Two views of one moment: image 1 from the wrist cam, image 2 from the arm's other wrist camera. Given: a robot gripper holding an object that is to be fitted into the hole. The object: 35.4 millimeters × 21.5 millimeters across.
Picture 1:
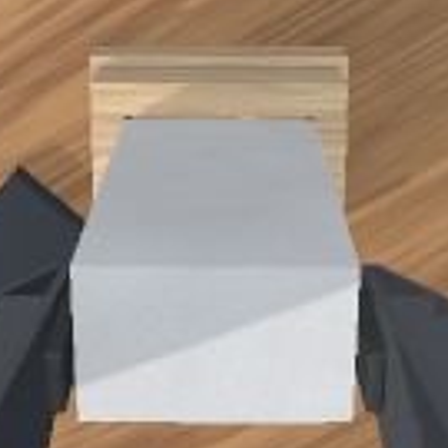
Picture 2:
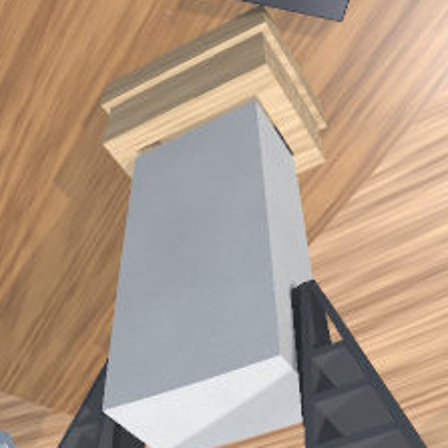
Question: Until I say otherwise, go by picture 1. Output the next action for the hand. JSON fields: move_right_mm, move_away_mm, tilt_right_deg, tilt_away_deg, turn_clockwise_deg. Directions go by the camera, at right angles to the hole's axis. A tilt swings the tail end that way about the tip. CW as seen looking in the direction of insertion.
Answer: {"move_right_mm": 0.0, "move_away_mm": 0.0, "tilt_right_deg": 1, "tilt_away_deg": 0, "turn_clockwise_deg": 0}
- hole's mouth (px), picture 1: (219, 171)
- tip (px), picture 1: (219, 175)
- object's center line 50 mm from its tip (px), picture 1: (216, 271)
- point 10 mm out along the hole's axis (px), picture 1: (219, 187)
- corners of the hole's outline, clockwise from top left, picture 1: (124, 116), (313, 116), (311, 225), (126, 225)
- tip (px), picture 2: (214, 158)
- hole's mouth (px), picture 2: (215, 152)
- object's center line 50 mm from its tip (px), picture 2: (216, 305)
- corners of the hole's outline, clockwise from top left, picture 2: (135, 151), (255, 93), (294, 154), (179, 205)
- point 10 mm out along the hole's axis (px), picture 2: (214, 176)
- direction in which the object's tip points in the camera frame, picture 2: [0.00, -0.57, 0.82]
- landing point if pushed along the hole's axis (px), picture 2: (214, 152)
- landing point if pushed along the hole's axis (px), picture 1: (219, 171)
